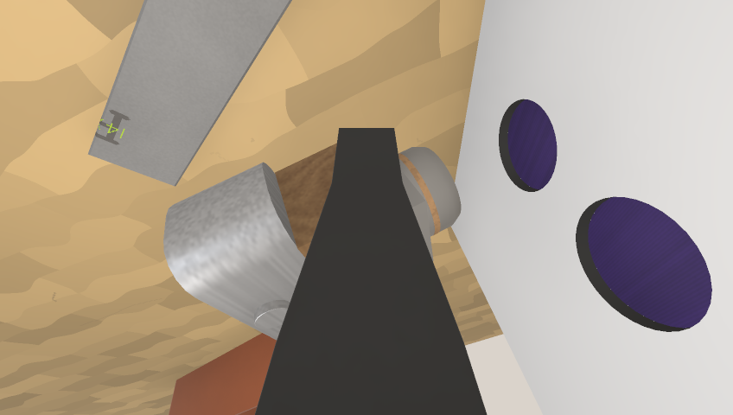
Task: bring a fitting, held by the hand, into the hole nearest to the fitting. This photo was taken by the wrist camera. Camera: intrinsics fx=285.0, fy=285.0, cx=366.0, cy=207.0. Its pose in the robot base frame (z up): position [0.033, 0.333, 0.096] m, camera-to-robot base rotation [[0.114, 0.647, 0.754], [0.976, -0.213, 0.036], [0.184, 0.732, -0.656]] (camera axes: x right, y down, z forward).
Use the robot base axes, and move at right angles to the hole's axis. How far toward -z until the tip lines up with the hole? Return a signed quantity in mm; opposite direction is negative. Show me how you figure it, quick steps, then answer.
Move toward the bottom of the picture ≈ -4.7 mm, along [0.70, 0.00, 0.71]
Move further from the camera ≈ -2.5 mm, along [0.71, 0.00, -0.70]
z: -4.7 × 0.71 + -2.5 × -0.7 = -1.6 mm
=> 1.6

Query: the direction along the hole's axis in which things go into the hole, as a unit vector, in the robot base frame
[0.00, 1.00, 0.00]

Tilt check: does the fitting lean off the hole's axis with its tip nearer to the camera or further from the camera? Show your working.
If it were straight, the fitting would be seen about 73° from end-on
It's seen about 71° from end-on
Its tail end leans 73 - 71 = 2° nearer to the camera, so its tip points further from the camera
=> further

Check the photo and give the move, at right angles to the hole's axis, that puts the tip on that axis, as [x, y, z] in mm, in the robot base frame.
[-5.1, 0.0, -1.6]

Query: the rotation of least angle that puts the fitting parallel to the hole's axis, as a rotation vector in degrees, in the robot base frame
[12, 0, -8]

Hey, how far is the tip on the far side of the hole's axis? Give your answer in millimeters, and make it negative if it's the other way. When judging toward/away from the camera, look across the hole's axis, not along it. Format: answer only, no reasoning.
2.5

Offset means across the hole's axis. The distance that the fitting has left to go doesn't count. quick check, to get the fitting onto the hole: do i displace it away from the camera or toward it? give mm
toward the camera, 2.5 mm
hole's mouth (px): (523, 147)
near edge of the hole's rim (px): (556, 138)
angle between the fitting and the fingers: 68°
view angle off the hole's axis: 58°

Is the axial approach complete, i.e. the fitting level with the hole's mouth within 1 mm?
no
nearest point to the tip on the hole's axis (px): (437, 165)
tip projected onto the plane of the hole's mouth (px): (521, 164)
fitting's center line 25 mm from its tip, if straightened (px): (352, 201)
